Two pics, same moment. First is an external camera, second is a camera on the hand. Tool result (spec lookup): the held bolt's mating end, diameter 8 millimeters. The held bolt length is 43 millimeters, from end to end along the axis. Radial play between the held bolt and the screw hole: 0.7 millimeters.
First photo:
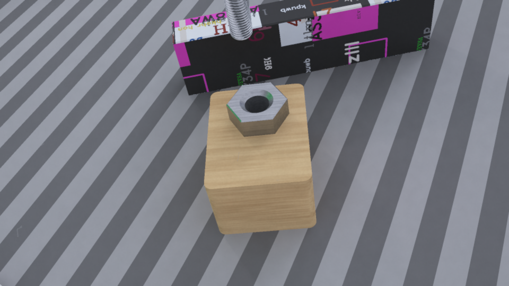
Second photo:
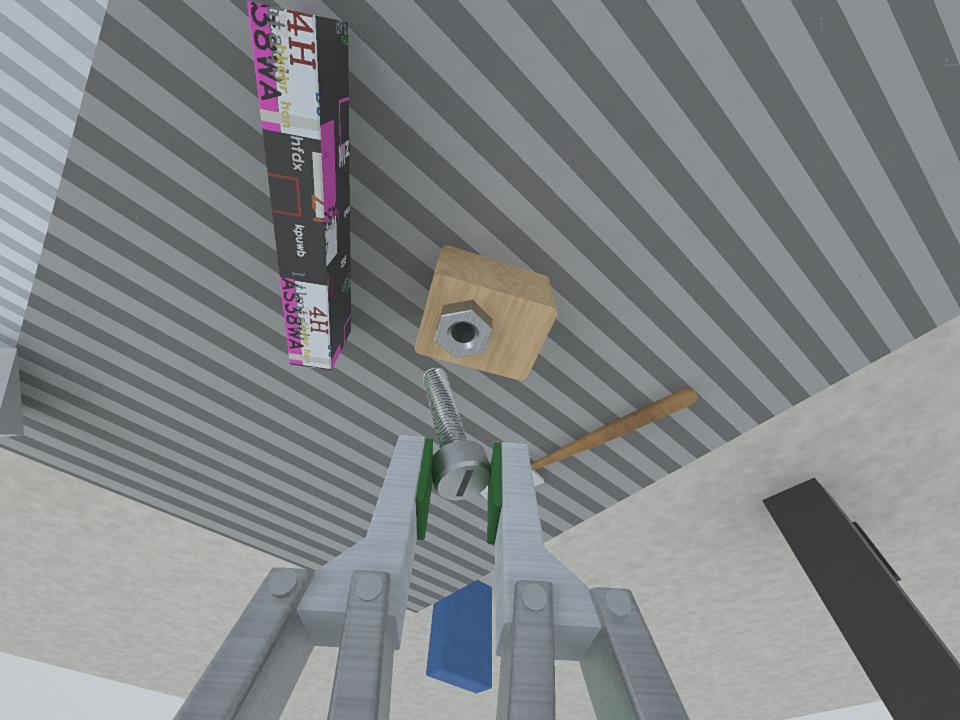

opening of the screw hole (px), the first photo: (256, 101)
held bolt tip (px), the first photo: (241, 31)
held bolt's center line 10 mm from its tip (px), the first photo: (238, 12)
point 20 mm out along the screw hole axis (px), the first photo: (248, 59)
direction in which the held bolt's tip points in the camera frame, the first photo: [0.08, 0.44, 0.90]
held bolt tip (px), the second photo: (434, 376)
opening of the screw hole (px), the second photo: (463, 335)
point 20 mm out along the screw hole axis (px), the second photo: (459, 367)
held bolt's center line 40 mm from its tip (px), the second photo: (461, 473)
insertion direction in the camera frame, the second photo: [0.02, -0.59, 0.81]
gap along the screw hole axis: 26 mm
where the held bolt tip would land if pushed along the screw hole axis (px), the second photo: (442, 333)
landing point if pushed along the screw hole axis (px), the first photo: (251, 87)
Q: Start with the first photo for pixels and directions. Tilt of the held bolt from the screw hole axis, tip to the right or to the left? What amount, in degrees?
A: left, 1°
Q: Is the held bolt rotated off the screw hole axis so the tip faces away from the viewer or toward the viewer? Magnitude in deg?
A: away, 16°
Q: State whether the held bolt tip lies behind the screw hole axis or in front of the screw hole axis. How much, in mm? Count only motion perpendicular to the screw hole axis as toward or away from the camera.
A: behind, 8 mm
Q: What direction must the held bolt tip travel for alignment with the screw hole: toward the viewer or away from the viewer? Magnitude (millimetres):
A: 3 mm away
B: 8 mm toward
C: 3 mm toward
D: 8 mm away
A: B
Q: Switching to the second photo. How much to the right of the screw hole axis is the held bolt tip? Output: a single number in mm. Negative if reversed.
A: -8
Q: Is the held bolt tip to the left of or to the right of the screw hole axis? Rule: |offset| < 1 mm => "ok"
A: left
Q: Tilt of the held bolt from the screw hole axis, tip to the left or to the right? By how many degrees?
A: left, 16°
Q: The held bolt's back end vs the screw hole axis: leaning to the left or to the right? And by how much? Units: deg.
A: right, 16°
